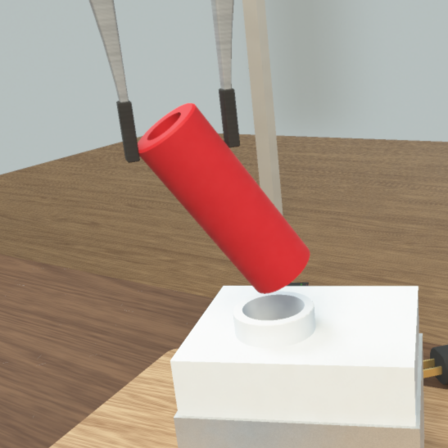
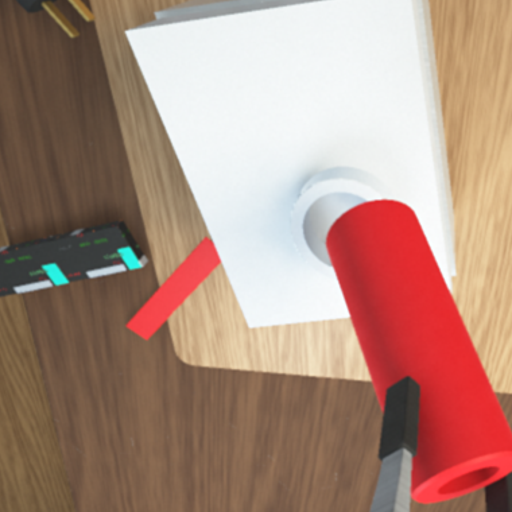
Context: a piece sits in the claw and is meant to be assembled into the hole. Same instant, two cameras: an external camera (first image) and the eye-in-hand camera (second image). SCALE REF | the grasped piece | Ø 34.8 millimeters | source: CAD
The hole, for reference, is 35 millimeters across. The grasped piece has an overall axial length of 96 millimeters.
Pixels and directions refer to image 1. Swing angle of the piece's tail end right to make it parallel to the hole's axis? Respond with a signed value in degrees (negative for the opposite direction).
30

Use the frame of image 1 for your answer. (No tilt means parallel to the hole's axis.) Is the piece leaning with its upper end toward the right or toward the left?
Its upper end is leaning toward the left.

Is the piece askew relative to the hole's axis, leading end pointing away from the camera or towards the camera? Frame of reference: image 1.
away

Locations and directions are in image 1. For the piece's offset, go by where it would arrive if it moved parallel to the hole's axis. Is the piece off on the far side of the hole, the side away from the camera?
No

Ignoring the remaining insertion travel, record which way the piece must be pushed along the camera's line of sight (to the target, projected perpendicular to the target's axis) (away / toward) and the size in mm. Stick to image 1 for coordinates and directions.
Away, 19 mm
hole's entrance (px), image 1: x=273, y=307
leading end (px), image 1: x=281, y=268
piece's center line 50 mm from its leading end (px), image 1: x=223, y=198
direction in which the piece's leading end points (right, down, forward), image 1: [0.57, 0.70, 0.44]
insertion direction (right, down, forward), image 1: [0.08, 0.94, 0.32]
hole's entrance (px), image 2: x=345, y=233
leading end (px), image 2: x=373, y=235
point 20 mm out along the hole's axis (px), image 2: x=338, y=255
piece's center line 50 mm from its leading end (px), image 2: x=418, y=351
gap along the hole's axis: 30 mm
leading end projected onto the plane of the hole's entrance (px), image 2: x=380, y=203
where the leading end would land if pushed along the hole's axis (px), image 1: x=286, y=320

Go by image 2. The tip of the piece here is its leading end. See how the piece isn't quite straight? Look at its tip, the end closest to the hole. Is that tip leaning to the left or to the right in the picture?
Left

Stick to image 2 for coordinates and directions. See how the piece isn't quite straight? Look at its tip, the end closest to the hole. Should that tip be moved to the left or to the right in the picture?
Right
